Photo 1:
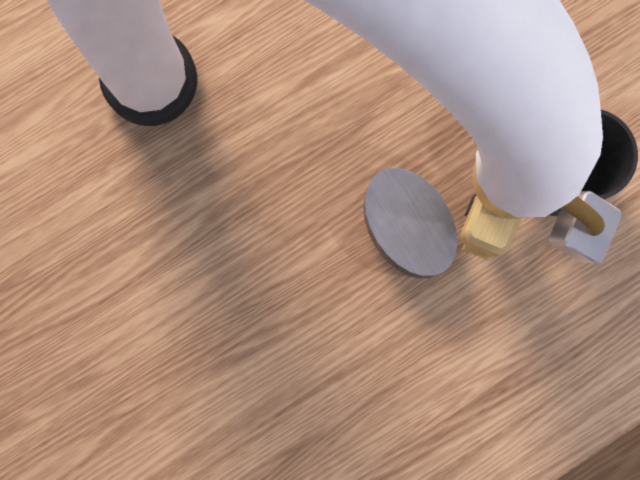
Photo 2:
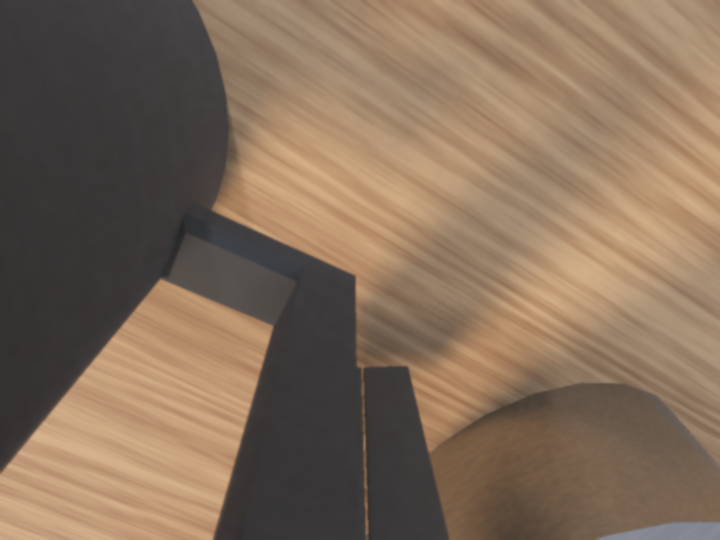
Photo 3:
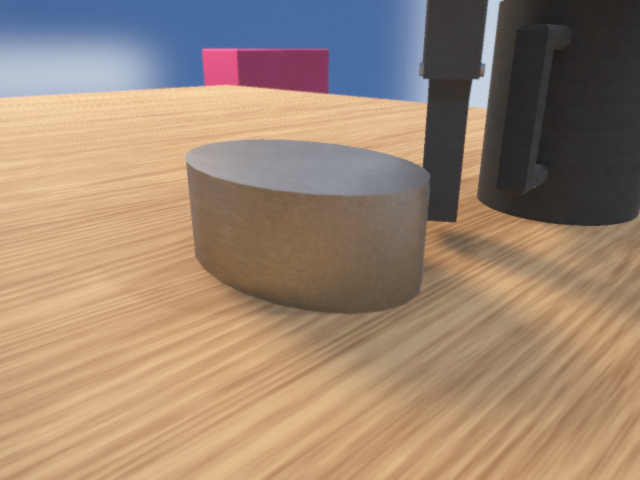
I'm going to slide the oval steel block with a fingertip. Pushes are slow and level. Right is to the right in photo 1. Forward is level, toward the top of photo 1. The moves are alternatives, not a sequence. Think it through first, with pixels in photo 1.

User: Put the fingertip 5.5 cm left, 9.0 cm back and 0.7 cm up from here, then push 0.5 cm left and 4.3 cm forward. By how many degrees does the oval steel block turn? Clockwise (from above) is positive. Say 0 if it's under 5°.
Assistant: Center of mass: (409, 224)
Path: (418, 306) to (413, 259)
The line of the push goes through the center of mass.
That leaves almost no lever to turn it.
Answer: 0

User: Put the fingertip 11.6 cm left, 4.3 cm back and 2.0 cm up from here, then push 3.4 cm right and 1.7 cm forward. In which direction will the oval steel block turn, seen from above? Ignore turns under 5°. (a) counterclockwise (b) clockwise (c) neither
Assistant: Center of mass: (409, 224)
Path: (351, 253) to (389, 234)
Looking along the push, its line passes 0.1 cm right of the center of mass.
That leaves almost no lever to turn it.
Answer: c

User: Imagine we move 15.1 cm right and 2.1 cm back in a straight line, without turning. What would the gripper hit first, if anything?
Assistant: Path of the gripper's tip: (476, 209) to (639, 231)
Height above the table: 0.8 cm to 0.8 cm
After 1.3 cm, a finger hits the mug at (518, 202).
Answer: The mug

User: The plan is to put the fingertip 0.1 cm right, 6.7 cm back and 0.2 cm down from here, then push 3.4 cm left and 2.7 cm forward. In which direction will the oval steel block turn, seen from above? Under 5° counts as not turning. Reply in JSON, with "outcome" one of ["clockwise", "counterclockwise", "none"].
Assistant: Center of mass: (409, 224)
Path: (478, 281) to (440, 252)
The line of the push goes through the center of mass.
That leaves almost no lever to turn it.
Answer: {"outcome": "none"}
